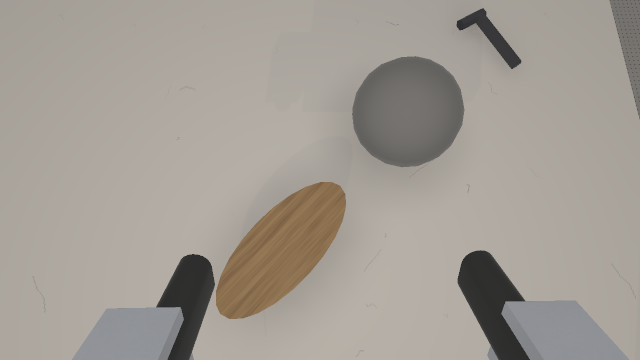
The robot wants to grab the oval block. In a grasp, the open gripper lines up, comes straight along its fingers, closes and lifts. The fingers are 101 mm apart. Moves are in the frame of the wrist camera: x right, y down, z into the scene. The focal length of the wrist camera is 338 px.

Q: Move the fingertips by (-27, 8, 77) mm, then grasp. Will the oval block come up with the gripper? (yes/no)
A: yes

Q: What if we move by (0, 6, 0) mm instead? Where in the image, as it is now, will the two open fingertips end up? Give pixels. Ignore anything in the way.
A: (214, 288) and (458, 284)

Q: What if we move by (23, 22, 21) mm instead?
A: (276, 306) and (487, 302)
